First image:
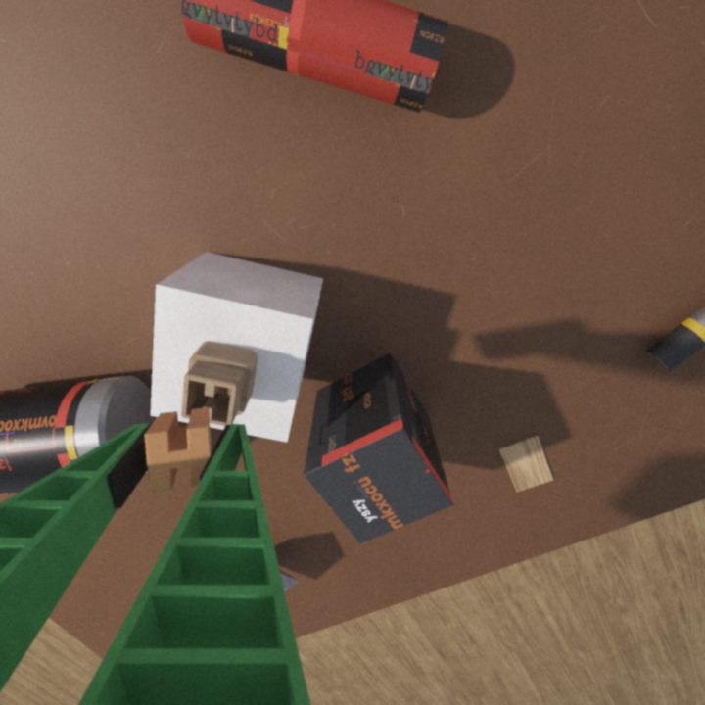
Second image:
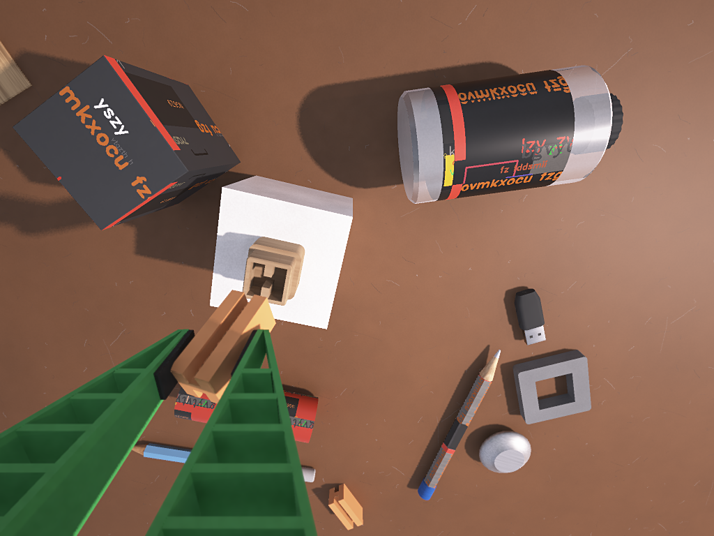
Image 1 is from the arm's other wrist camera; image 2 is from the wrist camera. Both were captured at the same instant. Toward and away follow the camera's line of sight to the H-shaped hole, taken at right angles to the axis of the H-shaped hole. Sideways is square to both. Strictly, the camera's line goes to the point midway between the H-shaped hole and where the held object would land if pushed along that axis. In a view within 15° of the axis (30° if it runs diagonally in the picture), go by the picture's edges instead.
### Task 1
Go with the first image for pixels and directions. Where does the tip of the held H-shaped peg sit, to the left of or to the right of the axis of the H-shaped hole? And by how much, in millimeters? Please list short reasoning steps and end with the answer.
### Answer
Leading end at (186, 432), H-shaped hole at (208, 402)
Gap along the axis ≈ 18.5 mm
Pushed straight in, it lands at (206, 398)
Its miss has a component of 2.8 px to the left
Scale that way ≈ 3.13 px/mm
Offset = 2.8 / 3.13 = 0.9 mm
Answer: Left, 0.9 mm
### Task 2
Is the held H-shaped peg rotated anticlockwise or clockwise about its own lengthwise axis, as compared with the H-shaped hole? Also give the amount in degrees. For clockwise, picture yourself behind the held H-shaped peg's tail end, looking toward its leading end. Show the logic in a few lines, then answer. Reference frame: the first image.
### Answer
Across its leading end, its midline runs from (162, 435) to (210, 429)
Matched to the H-shaped hole, that would run from (162, 430) to (209, 434)
So it's rolled about 13° anticlockwise
Answer: Anticlockwise, 13°
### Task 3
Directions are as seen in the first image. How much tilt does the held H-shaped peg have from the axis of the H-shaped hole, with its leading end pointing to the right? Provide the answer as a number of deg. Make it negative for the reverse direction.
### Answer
-3
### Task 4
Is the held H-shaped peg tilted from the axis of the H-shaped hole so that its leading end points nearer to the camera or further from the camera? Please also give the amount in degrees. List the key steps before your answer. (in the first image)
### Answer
If it were straight, the held H-shaped peg would be seen about 41° from end-on
It's seen about 11° from end-on
Its tail end leans 41 - 11 = 30° nearer to the camera, so its leading end points further from the camera
Answer: Further, 30°
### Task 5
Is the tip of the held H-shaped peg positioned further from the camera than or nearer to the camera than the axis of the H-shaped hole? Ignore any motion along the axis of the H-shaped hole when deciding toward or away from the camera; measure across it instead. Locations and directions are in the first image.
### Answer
Nearer
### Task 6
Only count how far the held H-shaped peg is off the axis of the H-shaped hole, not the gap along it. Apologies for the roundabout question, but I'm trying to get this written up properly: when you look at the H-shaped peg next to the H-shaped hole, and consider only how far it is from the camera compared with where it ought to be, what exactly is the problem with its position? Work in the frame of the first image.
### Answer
It's too close to the camera
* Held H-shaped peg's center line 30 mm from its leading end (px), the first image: (179, 458)
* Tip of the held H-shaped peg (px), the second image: (254, 306)
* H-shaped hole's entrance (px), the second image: (266, 282)
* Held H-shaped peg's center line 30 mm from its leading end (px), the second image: (198, 386)
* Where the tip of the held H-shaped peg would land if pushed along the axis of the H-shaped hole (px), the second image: (267, 285)
